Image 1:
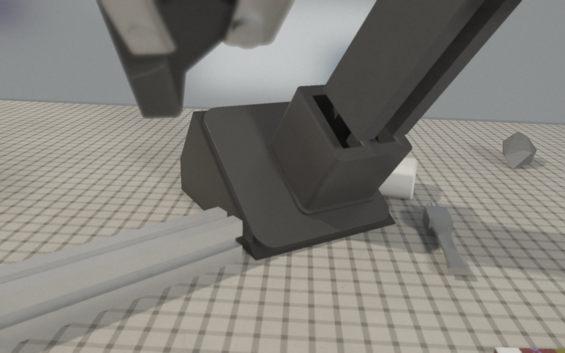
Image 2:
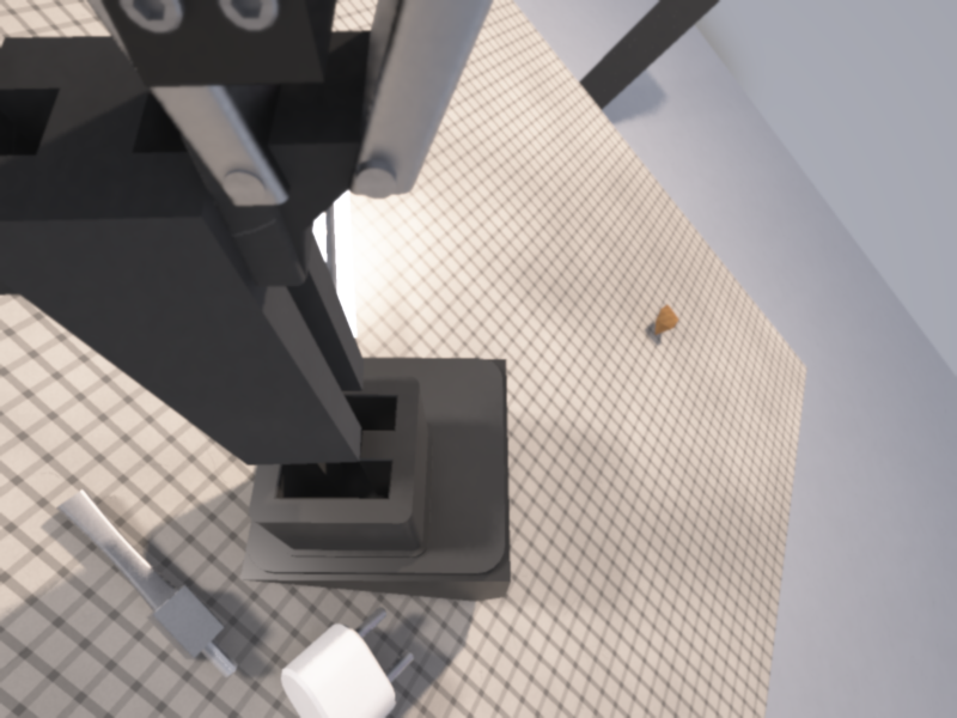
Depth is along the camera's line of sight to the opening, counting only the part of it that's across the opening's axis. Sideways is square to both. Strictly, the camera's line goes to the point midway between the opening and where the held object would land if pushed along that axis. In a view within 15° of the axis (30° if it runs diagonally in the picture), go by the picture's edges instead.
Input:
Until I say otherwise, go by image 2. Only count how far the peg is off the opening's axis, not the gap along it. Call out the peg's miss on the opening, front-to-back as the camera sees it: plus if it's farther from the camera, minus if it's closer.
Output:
+8.7 mm
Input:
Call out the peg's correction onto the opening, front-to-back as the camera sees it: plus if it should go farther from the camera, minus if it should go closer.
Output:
-8.7 mm
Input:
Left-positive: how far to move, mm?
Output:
-2.6 mm
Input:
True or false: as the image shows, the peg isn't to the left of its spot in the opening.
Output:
False
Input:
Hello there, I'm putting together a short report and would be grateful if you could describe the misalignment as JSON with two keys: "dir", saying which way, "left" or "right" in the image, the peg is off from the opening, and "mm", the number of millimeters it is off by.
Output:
{"dir": "left", "mm": 2.6}
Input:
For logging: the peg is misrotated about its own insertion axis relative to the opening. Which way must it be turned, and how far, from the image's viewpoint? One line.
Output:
clockwise 3 degrees
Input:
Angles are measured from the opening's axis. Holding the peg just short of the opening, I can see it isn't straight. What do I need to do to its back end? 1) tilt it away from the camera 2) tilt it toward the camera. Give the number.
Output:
1
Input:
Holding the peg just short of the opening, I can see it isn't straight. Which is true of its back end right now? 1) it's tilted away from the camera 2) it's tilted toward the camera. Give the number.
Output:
2
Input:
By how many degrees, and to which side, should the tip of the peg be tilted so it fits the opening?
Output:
2° to the left
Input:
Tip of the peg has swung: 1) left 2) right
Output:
2
